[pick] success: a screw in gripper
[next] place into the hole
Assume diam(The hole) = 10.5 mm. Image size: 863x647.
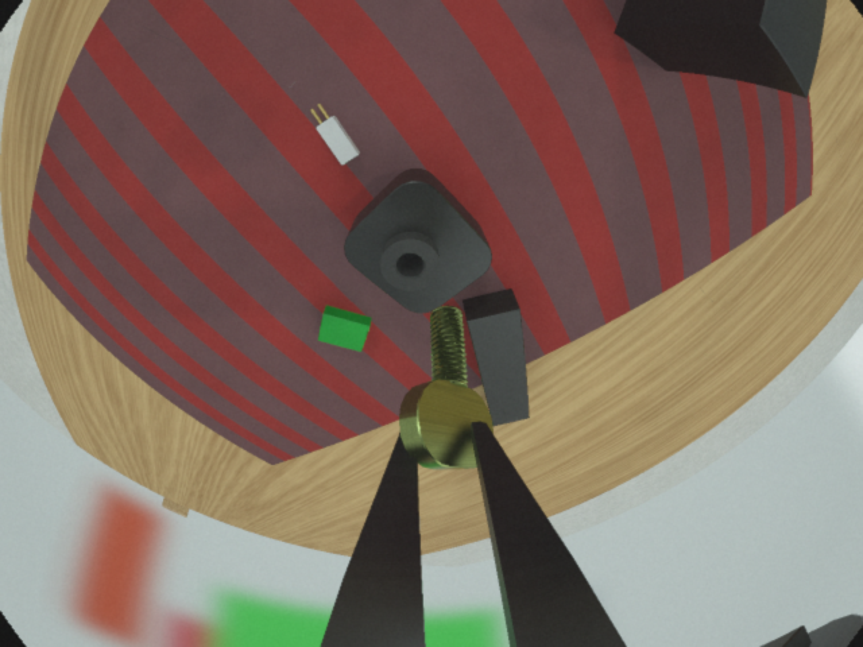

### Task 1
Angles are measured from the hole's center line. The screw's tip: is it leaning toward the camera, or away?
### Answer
toward
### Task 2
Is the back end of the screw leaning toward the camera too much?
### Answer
No
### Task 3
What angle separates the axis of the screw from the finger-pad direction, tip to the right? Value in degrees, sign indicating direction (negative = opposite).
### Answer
1.0
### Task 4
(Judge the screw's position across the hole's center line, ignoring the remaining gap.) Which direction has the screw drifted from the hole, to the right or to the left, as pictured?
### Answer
It has drifted to the right.
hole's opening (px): (410, 266)
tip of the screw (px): (446, 313)
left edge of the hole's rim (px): (396, 267)
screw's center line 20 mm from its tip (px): (449, 376)
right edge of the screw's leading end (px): (461, 313)
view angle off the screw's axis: 59.6°
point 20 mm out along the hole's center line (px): (409, 296)
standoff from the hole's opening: 30.0 mm
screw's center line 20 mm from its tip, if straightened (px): (451, 361)
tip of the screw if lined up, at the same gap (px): (409, 316)
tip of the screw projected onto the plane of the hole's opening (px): (439, 264)
